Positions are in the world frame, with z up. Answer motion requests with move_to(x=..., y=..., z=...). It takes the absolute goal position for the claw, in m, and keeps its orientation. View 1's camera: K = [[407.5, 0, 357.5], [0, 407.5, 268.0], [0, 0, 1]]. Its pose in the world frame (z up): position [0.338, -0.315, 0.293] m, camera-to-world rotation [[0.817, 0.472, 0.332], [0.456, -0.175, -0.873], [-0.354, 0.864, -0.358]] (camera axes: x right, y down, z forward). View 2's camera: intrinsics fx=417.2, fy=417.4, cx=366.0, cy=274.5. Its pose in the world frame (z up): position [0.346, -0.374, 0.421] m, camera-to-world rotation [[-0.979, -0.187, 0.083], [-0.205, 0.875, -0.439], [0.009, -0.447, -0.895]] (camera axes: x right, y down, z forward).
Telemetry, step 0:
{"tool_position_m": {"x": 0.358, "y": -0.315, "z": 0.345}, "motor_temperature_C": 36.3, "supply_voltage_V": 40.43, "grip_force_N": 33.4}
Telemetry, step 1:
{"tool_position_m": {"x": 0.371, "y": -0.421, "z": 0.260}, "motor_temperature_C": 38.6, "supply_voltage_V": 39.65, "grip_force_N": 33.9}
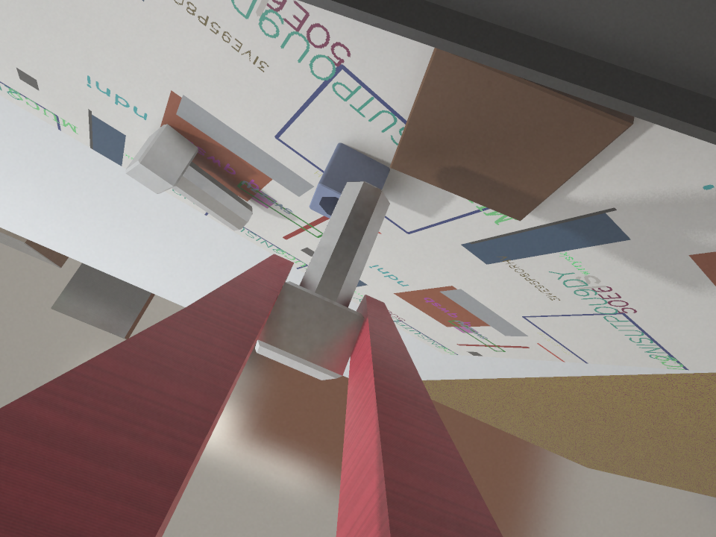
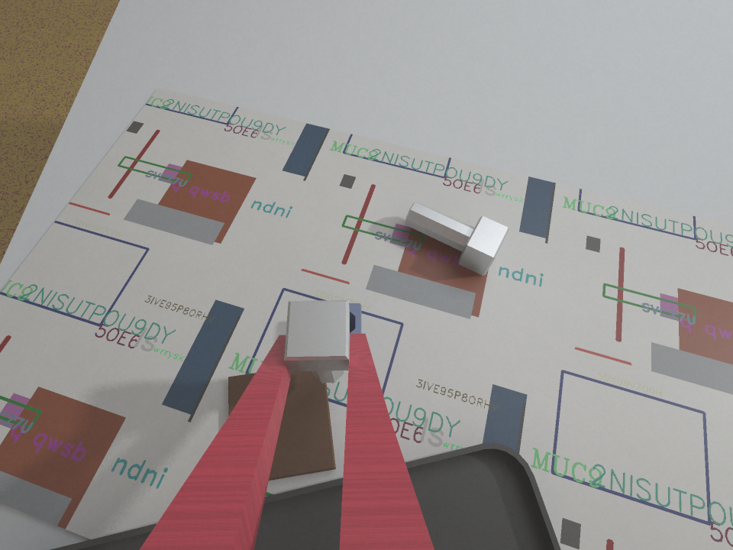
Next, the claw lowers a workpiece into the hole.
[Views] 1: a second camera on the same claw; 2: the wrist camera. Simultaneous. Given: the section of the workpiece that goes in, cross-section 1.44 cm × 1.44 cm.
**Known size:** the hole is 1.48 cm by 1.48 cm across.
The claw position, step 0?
{"x": 0.358, "y": -0.315, "z": 0.345}

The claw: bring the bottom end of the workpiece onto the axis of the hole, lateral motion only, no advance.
move_to(x=0.371, y=-0.445, z=0.260)

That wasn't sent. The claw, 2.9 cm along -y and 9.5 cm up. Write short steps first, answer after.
Now at {"x": 0.371, "y": -0.421, "z": 0.260}
Move by {"x": 0.000, "y": -0.029, "z": 0.095}
x: 0.371 + 0.000 = 0.371
y: -0.421 - 0.029 = -0.450
z: 0.260 + 0.095 = 0.355
Answer: move_to(x=0.371, y=-0.450, z=0.355)
